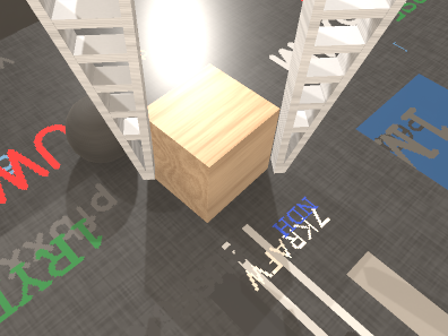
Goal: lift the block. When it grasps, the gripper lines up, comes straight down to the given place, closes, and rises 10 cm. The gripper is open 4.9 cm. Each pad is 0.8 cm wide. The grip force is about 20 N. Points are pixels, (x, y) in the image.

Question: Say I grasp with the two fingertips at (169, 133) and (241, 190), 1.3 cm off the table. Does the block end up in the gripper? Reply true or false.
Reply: true
